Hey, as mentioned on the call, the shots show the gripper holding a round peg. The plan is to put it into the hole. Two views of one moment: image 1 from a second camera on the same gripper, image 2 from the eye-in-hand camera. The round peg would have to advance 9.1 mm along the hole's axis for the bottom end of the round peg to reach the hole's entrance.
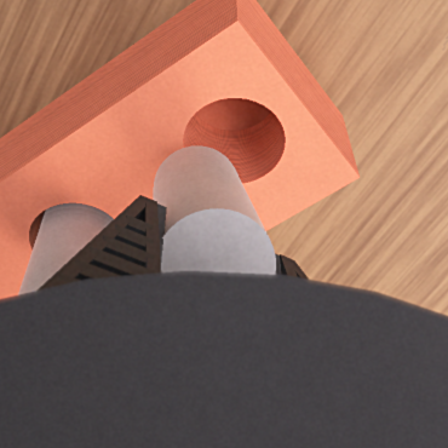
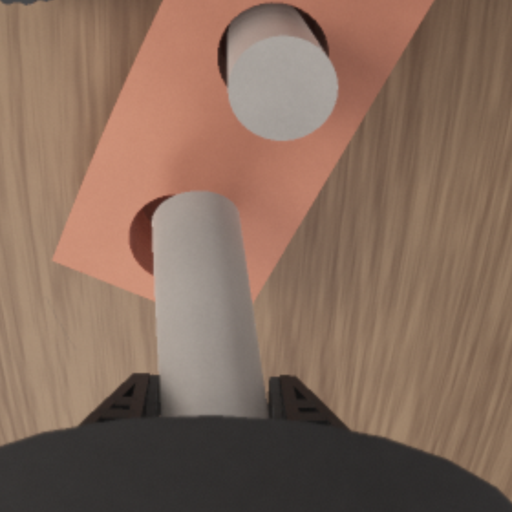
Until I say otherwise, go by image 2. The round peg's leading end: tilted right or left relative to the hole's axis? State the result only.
left
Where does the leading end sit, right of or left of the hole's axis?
right
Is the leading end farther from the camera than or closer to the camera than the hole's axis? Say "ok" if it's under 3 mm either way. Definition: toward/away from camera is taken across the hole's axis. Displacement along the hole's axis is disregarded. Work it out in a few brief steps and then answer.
Image 2: leading end at (196, 221), hole at (178, 240)
Image 1: leading end at (196, 187), hole at (234, 142)
Let g be the gap along the axis, d the offset away from image 2's camera, and s the offset to the right in image 2
s ≈ 3.5 mm
In image 2 it looks -4.4 mm out along the axis: 0.47 g + 0.88 d - 0.02 s = -4.4
In image 1 it looks 9.7 mm out along the axis: 0.54 g - 0.67 d - 0.5 s = 9.7
Solving: g = 9.1 mm, d = -9.8 mm
So: closer
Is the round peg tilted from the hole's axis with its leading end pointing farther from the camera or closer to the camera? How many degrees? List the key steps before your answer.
If it were straight, the round peg would be seen about 26° from end-on
It's seen about 48° from end-on
Its tail end leans 48 - 26 = 22° farther from the camera, so its leading end points closer to the camera
So: closer, 22°
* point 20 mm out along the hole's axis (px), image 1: (236, 195)
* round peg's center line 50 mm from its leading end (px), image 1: (215, 266)
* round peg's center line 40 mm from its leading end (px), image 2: (211, 387)
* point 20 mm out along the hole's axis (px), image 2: (172, 284)
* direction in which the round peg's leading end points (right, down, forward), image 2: [-0.13, -0.81, 0.57]
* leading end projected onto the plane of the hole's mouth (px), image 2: (197, 204)
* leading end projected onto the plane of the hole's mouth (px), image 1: (197, 164)
